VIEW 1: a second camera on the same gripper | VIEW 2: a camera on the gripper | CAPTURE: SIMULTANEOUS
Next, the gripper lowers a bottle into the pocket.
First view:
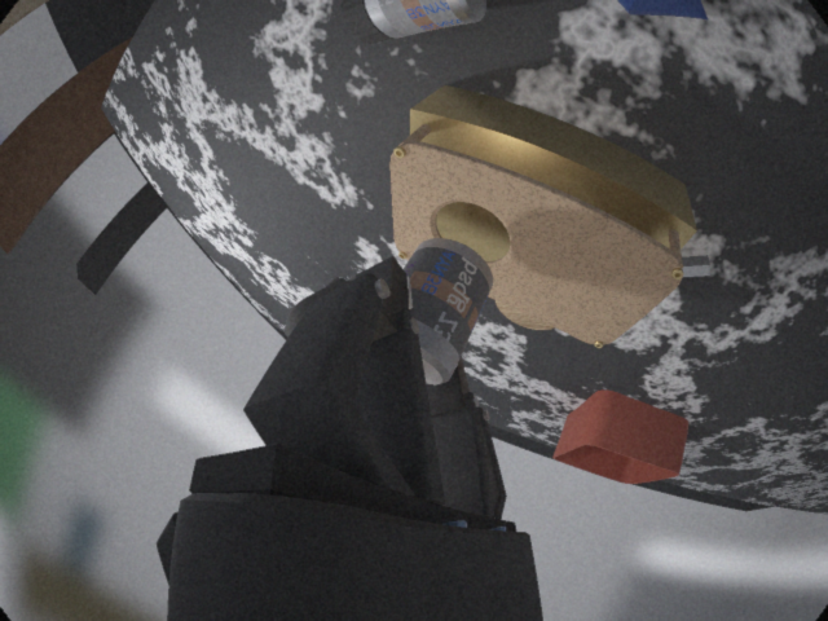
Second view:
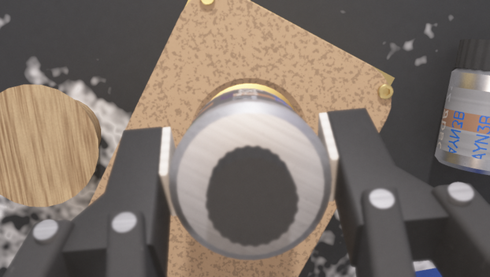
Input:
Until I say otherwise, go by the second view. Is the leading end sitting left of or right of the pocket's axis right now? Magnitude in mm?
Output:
Left, 1.4 mm
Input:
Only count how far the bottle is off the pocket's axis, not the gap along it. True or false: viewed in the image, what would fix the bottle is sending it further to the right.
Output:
True
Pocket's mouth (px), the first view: (470, 236)
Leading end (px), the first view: (455, 266)
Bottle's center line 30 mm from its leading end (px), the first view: (423, 323)
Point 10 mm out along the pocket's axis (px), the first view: (462, 251)
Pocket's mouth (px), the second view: (249, 137)
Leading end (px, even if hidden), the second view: (246, 145)
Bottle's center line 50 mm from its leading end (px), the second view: (251, 189)
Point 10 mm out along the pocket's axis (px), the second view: (250, 142)
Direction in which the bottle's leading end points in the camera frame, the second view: [-0.01, -0.17, 0.99]
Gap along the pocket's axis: 17.5 mm
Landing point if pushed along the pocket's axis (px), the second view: (245, 135)
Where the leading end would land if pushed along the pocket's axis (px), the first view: (470, 239)
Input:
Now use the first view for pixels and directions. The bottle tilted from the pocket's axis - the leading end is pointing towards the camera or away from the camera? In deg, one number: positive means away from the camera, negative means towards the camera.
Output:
-1
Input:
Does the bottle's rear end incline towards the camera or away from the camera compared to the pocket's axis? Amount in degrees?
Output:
Away, 1 degree
